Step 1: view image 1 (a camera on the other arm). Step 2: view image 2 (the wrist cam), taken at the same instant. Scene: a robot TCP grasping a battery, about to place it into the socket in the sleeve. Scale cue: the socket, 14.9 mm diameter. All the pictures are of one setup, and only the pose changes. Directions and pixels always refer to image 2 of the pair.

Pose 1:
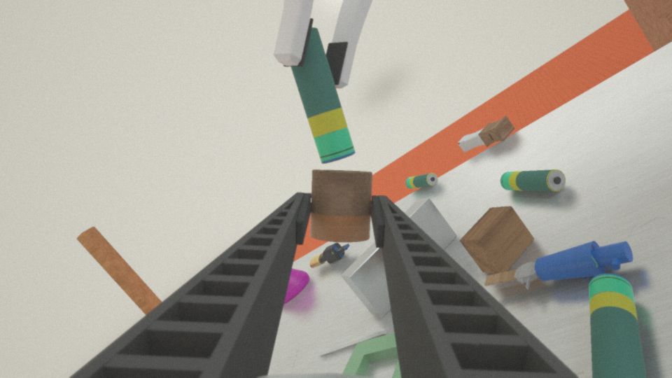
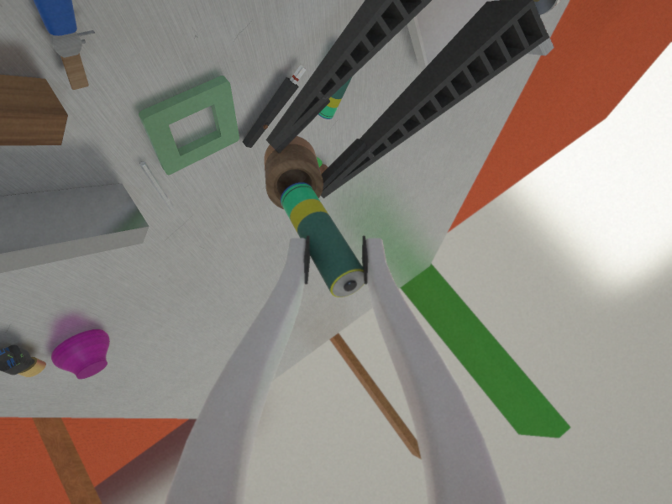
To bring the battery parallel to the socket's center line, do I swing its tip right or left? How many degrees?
right, 15°
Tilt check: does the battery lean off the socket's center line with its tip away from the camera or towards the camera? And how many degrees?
towards, 14°
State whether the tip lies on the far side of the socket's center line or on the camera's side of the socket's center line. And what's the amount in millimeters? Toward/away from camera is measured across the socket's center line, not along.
far side, 1.9 mm
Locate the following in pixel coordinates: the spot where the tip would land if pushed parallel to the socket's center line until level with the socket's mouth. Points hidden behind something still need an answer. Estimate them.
[295, 190]

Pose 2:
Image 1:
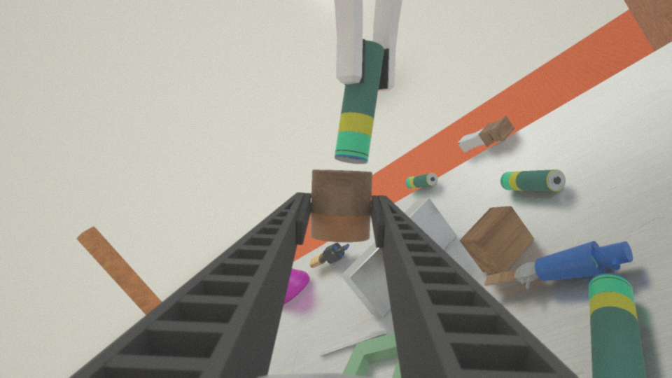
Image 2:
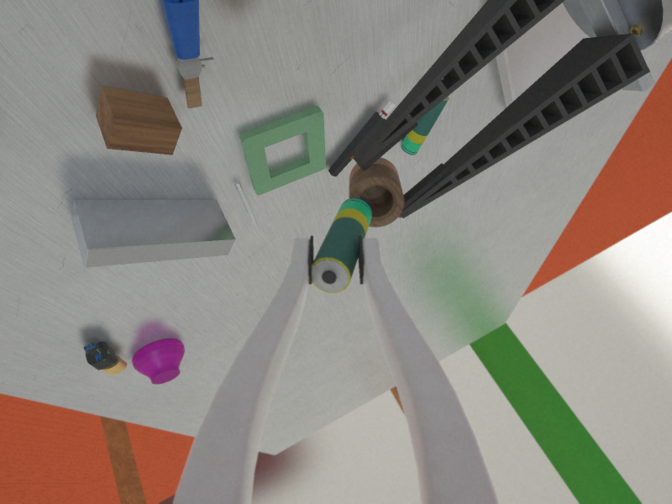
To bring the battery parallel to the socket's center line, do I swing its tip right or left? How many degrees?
left, 11°
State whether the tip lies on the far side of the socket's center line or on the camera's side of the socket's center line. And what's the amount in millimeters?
far side, 2.0 mm
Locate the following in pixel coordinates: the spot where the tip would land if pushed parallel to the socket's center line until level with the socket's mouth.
[355, 208]

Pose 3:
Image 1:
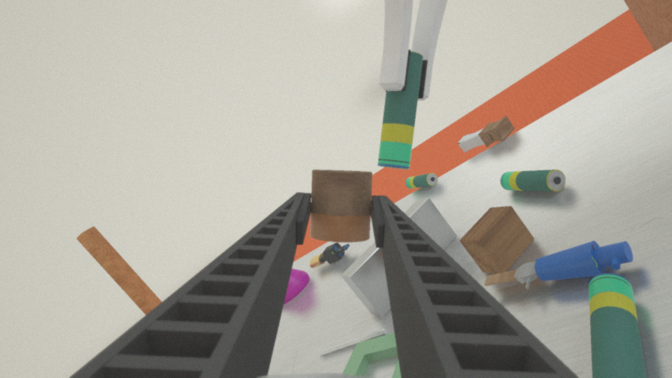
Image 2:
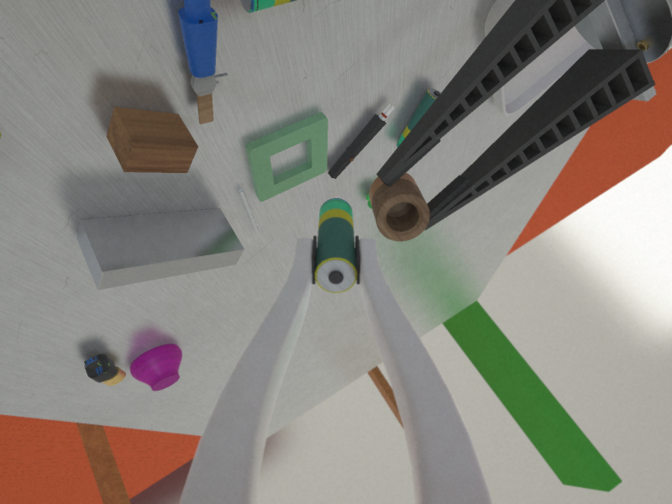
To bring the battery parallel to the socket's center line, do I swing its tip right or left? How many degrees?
left, 3°
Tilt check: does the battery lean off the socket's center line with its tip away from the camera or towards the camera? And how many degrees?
away, 4°
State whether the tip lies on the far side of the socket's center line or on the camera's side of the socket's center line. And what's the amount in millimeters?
camera's side, 12.5 mm
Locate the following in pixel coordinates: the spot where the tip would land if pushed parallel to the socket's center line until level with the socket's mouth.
[335, 211]
